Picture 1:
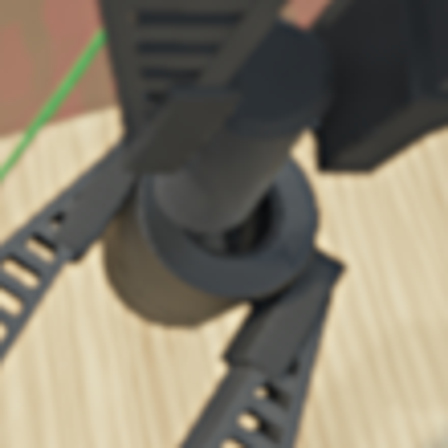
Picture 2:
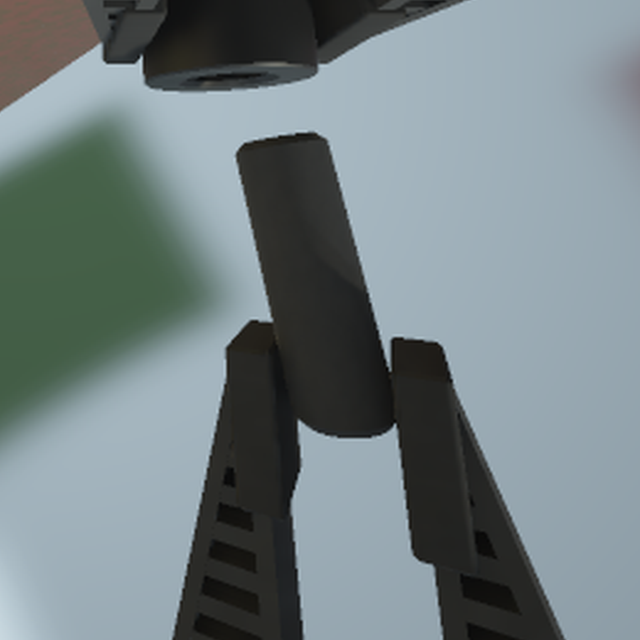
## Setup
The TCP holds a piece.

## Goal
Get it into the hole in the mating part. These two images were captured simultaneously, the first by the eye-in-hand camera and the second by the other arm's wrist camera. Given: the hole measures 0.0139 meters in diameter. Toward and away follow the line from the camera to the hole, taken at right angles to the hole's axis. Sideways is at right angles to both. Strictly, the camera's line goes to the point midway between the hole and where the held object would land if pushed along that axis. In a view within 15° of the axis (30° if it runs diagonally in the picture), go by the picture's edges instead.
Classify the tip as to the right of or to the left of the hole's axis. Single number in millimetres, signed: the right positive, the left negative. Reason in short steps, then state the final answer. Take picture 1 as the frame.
Tip at [203, 187], hole at [230, 207]
Gap along the axis ≈ 10.0 mm
Pushed straight in, it lands at [183, 207]
Its miss has a component of 46.5 px to the left
Scale that way ≈ 6.69 px/mm
Offset = 46.5 / 6.69 = 7.0 mm
Answer: -7.0

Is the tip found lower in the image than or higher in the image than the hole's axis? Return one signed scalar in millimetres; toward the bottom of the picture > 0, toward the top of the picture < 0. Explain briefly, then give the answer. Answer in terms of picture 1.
Tip at [203, 187], hole at [230, 207]
Gap along the axis ≈ 10.0 mm
Pushed straight in, it lands at [183, 207]
Its miss has a component of 0.5 px toward the top of the picture
Scale that way ≈ 6.45 px/mm
Offset = 0.5 / 6.45 = 0.1 mm
Answer: -0.1

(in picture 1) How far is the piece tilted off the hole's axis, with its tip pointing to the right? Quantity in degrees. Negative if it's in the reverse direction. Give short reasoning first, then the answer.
Tip at [203, 187]
30 mm back along its center line: [245, 108]
If it were straight, that would be at [283, 105]
The difference has a component of 37.6 px to the left
At about 9.26 px/mm, that's 37.6 / 9.26 = 4.1 mm
Its rear end leans asin(4.1 / 30) = 8° that way, so its tip points to the right
Answer: +8
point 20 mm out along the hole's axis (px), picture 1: [279, 165]
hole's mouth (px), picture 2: [227, 80]
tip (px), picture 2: [277, 138]
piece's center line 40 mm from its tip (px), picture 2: [346, 421]
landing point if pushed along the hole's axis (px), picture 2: [271, 76]

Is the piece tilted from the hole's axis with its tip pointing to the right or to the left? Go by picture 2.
left

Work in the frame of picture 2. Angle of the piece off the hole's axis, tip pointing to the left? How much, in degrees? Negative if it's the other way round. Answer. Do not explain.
+8

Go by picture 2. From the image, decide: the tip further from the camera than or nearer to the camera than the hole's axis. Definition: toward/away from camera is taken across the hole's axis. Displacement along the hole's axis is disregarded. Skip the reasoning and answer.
nearer
